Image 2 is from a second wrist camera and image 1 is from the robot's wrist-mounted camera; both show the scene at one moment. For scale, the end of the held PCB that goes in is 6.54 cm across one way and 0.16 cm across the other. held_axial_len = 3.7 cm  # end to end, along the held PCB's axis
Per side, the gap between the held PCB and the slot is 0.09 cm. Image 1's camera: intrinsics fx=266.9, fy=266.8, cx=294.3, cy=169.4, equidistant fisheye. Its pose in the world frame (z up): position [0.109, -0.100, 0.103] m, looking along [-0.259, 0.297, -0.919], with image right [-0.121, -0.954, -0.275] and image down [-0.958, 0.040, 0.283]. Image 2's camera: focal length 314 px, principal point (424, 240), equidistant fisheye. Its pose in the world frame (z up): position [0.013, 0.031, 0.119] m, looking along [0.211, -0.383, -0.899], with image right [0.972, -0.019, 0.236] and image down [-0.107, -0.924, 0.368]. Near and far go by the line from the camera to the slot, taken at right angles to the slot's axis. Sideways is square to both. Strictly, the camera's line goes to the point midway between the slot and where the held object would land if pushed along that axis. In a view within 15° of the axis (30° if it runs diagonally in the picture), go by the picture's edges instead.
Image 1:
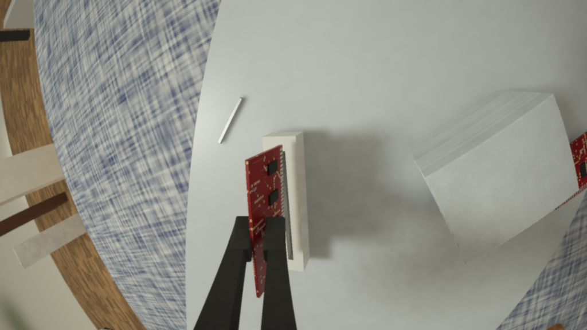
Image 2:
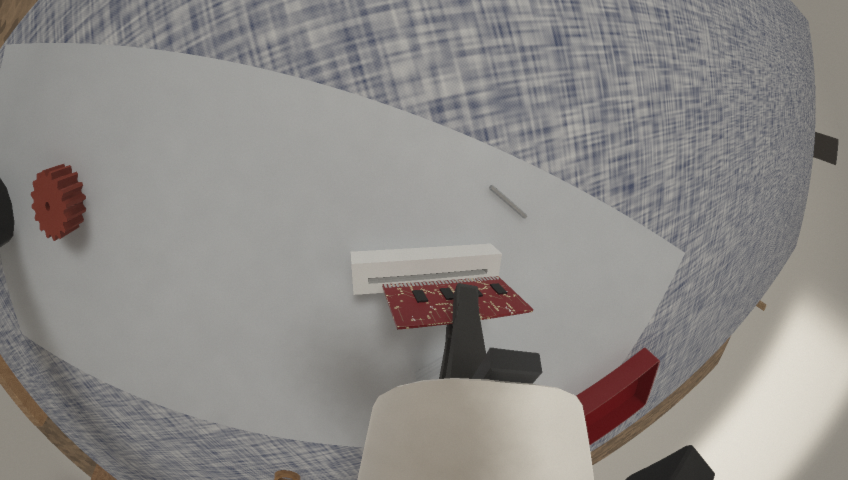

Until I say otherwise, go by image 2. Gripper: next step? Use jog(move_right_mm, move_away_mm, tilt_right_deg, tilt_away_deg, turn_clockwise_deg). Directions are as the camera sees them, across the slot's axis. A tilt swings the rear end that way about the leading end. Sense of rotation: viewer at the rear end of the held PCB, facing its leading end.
jog(-4.8, -2.8, -3, 0, -2)
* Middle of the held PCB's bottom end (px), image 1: (282, 206)
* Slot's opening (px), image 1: (286, 210)
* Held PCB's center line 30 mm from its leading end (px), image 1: (258, 231)
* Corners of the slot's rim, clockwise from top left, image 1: (278, 151), (285, 151), (293, 260), (288, 259)
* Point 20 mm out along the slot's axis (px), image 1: (274, 227)
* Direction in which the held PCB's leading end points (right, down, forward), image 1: [0.30, -0.24, 0.92]
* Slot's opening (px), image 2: (430, 276)
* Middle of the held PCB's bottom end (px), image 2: (443, 281)
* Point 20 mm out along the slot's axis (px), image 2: (441, 295)
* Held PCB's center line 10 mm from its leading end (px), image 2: (450, 290)
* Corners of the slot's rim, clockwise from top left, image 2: (368, 278), (487, 268), (487, 273), (368, 283)
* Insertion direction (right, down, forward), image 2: [-0.24, -0.37, 0.90]
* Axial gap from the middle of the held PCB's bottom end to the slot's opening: 6.4 mm
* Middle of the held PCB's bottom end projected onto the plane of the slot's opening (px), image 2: (440, 275)
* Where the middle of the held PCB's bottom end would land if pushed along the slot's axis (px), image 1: (286, 201)

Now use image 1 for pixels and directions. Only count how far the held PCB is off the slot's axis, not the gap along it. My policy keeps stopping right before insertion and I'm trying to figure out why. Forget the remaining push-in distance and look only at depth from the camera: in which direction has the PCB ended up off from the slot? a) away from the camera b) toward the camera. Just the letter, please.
b

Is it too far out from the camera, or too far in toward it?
Too far in toward the camera, 4.5 mm.
